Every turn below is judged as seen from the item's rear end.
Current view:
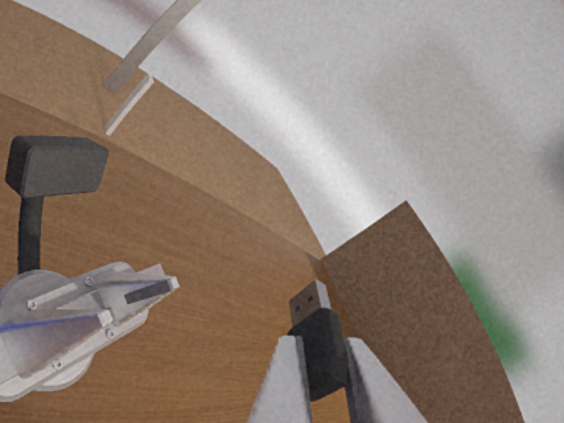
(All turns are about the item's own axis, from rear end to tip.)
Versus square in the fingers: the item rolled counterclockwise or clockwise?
Clockwise
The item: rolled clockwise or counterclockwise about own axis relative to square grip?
Clockwise
